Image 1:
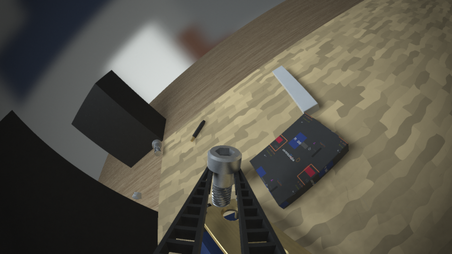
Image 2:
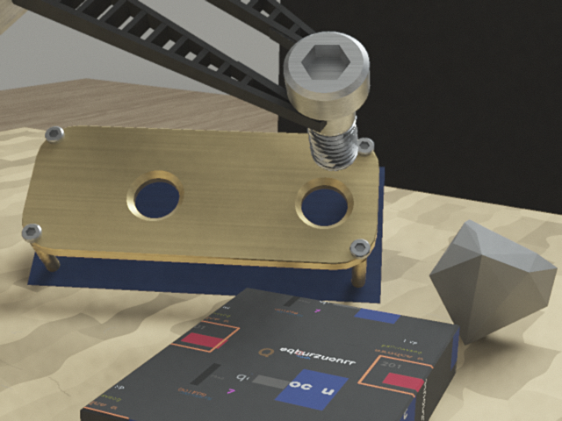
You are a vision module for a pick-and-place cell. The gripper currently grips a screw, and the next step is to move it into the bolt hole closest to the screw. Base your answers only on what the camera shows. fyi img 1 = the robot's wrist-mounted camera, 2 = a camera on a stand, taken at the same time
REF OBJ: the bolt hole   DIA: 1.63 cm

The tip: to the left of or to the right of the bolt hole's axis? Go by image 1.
Left
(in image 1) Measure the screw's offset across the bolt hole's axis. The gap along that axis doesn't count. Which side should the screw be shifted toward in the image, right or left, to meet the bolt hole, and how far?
Right, 10.3 mm
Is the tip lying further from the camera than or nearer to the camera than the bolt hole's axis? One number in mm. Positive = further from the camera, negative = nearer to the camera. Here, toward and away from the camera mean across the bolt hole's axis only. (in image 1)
-3.5
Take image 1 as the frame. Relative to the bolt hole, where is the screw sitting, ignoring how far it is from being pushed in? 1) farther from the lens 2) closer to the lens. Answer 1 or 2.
2
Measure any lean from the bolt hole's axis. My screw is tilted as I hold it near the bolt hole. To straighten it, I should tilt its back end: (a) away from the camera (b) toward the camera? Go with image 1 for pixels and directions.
a
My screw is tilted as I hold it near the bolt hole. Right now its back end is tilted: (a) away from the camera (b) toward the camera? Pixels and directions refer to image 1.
b
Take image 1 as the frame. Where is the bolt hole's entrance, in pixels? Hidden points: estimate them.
[231, 213]
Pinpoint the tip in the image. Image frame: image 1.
[221, 201]
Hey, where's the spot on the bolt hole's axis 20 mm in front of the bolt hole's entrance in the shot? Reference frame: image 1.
[233, 196]
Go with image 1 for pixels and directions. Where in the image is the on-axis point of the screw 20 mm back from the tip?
[222, 183]
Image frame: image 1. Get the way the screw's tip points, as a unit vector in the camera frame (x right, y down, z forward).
[-0.07, 0.95, 0.31]
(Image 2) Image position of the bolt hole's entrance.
[324, 202]
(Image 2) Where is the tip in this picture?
[334, 152]
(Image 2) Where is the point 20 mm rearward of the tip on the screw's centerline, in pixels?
[331, 118]
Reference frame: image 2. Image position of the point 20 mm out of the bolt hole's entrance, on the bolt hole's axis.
[323, 173]
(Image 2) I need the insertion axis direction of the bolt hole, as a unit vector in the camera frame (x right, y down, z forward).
[0.05, 0.47, 0.88]
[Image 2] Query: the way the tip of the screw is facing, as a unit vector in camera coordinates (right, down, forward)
[0.10, 0.48, 0.87]
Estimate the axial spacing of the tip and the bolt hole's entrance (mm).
16.6 mm
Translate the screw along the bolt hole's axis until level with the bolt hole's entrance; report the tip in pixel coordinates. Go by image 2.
[334, 177]
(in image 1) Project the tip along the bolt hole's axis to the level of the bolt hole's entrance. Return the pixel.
[220, 215]
